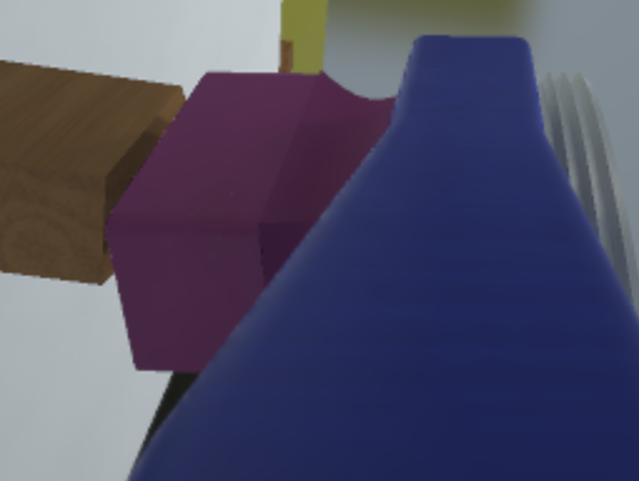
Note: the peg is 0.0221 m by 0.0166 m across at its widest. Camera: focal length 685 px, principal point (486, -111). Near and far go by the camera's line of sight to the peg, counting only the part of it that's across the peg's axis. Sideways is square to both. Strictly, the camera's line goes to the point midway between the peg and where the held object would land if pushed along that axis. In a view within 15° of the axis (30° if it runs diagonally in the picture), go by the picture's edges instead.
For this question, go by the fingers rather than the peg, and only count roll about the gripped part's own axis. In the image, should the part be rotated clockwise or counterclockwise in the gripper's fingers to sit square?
clockwise

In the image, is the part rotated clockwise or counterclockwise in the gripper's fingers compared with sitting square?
counterclockwise

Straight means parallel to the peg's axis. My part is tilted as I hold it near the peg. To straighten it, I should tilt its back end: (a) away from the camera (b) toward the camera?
a

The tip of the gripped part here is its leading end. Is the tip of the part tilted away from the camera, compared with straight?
Yes

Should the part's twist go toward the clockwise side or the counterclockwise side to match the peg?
clockwise

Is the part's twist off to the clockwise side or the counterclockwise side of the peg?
counterclockwise

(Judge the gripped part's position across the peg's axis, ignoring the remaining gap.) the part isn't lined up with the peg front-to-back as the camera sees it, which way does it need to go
back, away from the camera

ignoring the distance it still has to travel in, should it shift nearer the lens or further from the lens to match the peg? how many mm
further from the lens, 8.8 mm

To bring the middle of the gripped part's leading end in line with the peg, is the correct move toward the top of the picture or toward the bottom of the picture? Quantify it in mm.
up, 3.0 mm

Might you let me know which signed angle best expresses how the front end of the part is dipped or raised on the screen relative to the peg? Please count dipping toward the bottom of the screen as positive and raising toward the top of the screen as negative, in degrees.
+6°

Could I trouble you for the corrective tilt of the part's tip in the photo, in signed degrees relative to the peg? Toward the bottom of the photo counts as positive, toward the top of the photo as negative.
-6°

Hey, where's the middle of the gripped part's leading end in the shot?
(175, 205)

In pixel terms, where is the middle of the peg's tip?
(159, 178)

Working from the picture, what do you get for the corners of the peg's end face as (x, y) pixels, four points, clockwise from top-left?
(188, 105), (183, 175), (125, 263), (129, 182)

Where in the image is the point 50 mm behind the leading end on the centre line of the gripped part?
(556, 212)

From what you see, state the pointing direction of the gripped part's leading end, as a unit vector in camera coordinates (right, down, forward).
[-1.00, -0.02, 0.00]

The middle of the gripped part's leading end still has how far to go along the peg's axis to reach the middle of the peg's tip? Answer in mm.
5.9 mm

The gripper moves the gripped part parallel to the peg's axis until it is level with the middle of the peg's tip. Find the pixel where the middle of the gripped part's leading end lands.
(129, 199)

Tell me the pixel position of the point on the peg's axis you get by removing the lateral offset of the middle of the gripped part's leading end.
(200, 184)

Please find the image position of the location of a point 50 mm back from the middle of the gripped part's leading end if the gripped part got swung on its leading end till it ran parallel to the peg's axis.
(550, 256)
